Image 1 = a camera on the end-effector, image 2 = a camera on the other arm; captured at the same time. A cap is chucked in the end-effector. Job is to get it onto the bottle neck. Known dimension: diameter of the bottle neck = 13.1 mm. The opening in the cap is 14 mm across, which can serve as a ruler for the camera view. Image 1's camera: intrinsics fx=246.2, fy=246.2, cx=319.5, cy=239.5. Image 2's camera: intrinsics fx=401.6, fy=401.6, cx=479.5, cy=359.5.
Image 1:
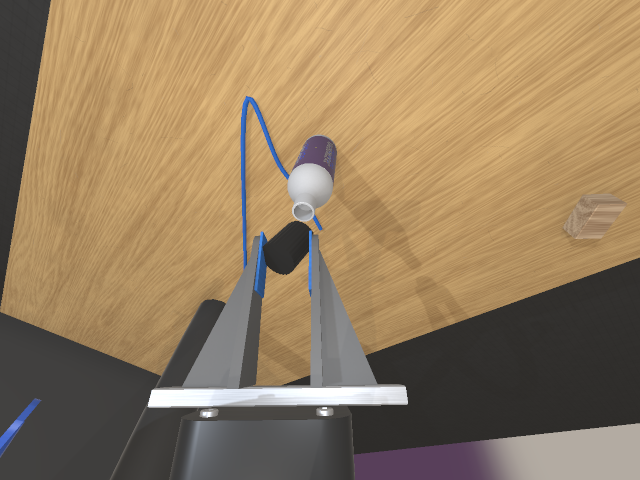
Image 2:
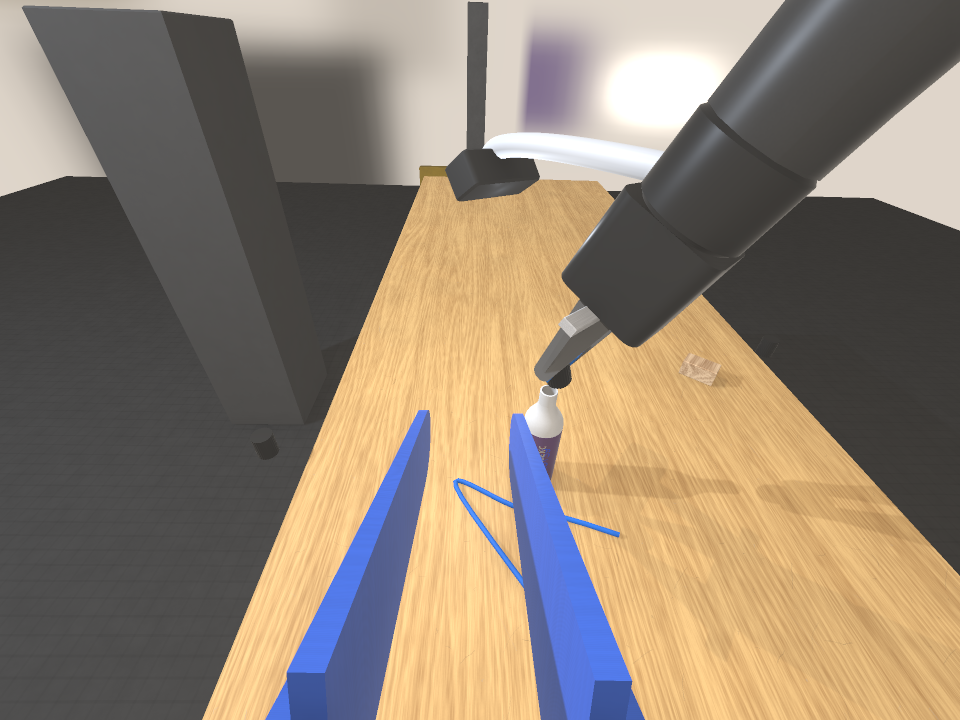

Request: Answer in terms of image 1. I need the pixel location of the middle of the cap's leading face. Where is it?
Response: (300, 235)

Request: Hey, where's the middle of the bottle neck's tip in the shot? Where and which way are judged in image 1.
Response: (303, 212)

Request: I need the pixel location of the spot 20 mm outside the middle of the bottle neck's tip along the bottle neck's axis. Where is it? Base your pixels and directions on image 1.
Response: (297, 233)

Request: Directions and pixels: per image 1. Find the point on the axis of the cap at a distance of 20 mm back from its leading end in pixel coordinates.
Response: (280, 256)

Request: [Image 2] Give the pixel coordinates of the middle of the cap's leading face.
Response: (558, 378)

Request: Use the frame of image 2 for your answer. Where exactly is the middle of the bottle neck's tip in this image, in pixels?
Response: (549, 390)

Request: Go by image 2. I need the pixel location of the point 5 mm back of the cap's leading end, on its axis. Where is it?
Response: (557, 374)

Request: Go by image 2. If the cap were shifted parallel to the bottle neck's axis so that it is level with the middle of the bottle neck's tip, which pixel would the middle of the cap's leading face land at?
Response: (555, 394)

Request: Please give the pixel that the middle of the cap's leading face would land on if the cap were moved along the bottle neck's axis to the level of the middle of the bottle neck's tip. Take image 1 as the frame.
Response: (304, 220)

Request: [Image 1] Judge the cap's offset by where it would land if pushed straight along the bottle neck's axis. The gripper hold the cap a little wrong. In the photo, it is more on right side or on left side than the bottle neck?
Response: Right side

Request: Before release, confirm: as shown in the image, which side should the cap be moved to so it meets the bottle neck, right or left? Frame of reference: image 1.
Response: Left

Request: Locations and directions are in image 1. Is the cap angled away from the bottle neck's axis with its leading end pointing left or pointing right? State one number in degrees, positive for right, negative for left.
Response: 20

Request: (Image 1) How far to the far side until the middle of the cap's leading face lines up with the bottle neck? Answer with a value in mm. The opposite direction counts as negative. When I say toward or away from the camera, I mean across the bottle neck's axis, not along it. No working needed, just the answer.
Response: -5.4

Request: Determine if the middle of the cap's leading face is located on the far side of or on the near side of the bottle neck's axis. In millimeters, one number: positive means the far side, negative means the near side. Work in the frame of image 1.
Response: 5.4
